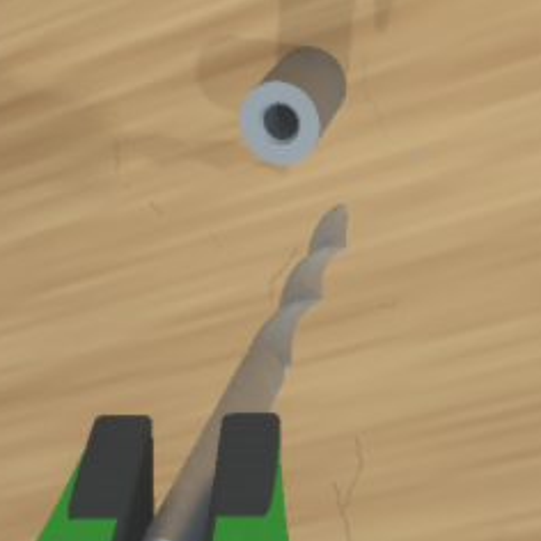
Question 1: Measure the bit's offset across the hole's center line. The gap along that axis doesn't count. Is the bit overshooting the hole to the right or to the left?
right

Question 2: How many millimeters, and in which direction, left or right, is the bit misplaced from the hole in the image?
13 mm, right

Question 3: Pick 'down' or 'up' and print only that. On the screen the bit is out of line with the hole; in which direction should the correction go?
up

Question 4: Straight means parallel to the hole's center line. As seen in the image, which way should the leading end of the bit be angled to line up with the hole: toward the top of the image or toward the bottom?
bottom

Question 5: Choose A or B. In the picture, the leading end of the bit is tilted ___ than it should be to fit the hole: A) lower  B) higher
B
